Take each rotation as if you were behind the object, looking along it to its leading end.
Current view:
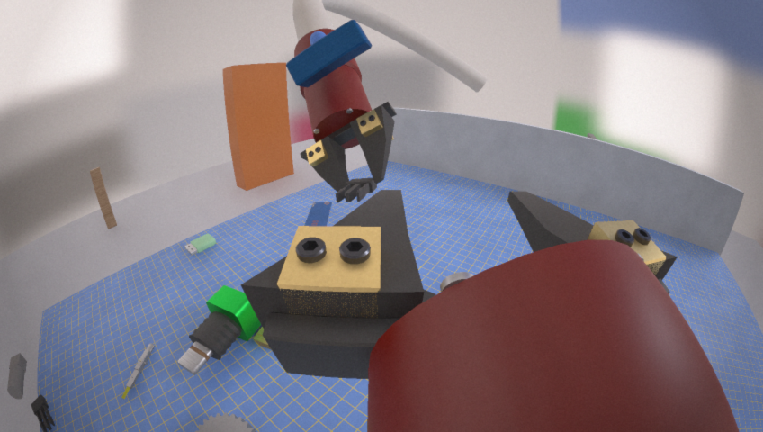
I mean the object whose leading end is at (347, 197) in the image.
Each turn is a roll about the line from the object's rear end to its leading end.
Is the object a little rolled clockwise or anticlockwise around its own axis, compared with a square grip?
Anticlockwise
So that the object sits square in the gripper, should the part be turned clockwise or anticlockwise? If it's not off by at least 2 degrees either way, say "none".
Clockwise
